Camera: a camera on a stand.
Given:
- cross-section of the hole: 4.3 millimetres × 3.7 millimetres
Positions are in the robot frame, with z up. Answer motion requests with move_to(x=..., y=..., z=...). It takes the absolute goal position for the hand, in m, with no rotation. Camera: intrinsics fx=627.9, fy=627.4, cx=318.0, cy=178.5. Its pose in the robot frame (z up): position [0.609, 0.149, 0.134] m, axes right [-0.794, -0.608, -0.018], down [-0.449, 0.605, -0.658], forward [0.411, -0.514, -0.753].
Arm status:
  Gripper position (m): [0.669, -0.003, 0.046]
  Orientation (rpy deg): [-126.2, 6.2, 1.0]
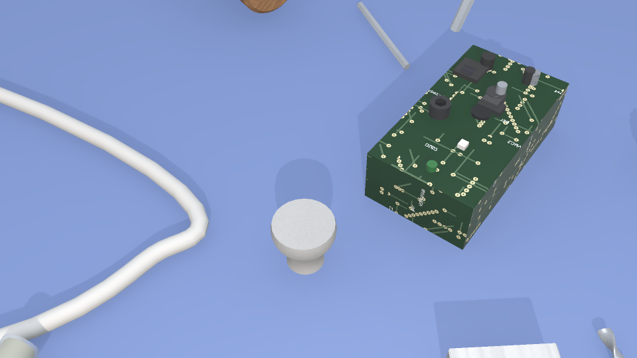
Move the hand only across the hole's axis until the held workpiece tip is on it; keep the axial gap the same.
move_to(x=0.669, y=-0.001, z=0.046)
